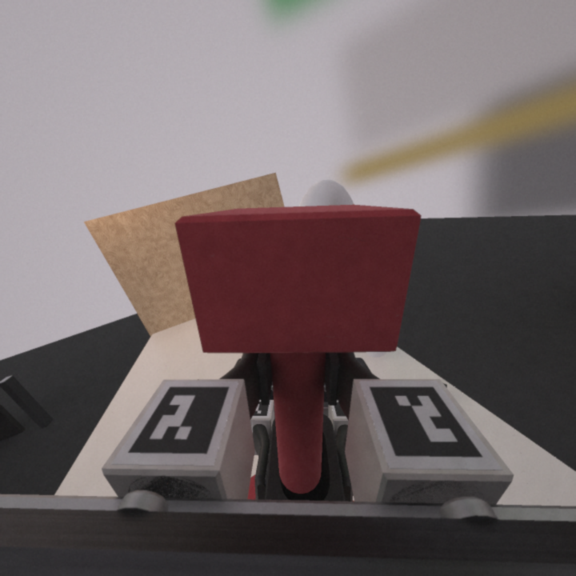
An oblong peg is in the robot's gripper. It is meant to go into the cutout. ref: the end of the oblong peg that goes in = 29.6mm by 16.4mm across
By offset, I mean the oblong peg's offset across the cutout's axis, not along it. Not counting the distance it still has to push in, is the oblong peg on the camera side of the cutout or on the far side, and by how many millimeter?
On the far side, 1.5 mm.

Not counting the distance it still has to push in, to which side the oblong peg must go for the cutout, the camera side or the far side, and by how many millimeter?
To the camera side, 1.5 mm.

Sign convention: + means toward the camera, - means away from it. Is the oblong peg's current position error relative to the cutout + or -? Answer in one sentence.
The error is -.

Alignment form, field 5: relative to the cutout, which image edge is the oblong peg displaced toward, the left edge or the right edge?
Left edge

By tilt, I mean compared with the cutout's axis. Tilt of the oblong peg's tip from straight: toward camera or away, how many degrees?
Toward, 2°

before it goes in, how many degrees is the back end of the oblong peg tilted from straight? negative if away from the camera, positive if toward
-2°
